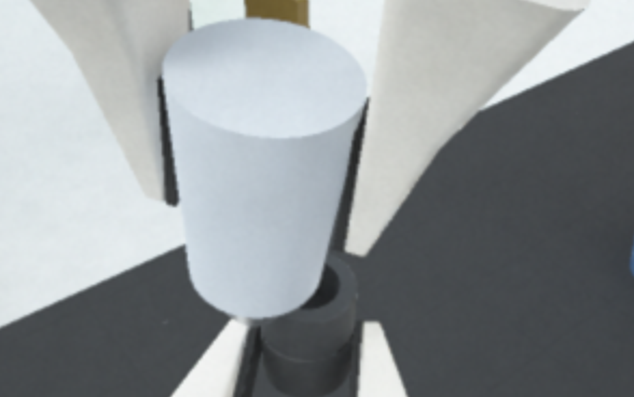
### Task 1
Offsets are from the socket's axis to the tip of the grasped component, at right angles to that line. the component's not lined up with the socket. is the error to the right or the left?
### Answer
to the left
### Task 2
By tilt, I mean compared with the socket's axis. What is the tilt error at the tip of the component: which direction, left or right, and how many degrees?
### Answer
Left, 5°
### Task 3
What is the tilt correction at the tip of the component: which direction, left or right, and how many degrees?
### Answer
Right, 5°
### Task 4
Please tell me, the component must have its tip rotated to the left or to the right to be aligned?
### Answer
To the right.
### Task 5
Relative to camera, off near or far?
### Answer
Near
